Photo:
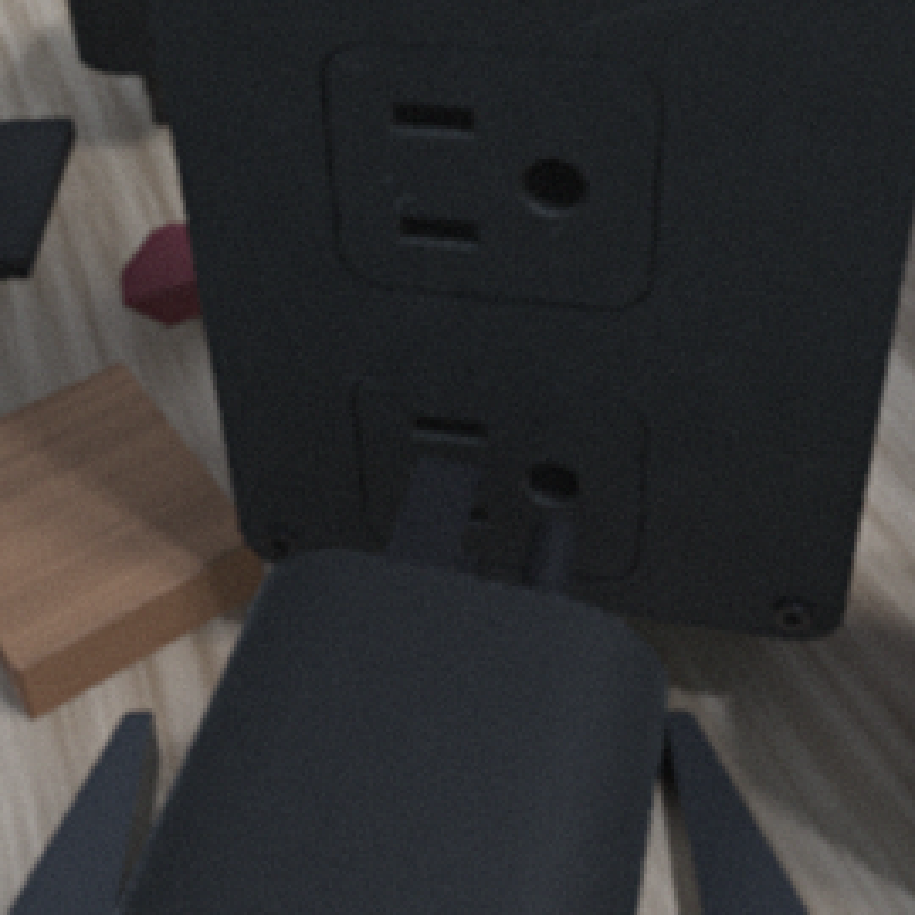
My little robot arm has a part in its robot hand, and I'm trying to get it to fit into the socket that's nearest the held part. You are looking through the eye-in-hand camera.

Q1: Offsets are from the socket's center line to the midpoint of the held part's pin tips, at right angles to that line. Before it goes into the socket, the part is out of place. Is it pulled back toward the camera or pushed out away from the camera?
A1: Pulled back
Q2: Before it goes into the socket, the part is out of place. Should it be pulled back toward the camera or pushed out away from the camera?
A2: Pushed out
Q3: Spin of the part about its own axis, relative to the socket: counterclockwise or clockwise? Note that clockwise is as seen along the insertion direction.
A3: Clockwise
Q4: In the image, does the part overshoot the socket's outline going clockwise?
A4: Yes.
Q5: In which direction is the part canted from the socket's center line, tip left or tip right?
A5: Right
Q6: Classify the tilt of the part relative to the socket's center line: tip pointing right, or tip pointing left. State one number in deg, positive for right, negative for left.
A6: 3
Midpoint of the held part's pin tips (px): [500, 519]
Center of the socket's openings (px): [497, 478]
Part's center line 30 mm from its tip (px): [425, 783]
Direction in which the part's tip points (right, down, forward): [0.26, -0.52, 0.81]
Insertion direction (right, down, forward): [0.22, -0.55, 0.81]
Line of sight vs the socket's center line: 48°
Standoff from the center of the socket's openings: 7.1 mm
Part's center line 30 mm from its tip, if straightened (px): [442, 792]
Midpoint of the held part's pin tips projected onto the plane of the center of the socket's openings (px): [511, 467]
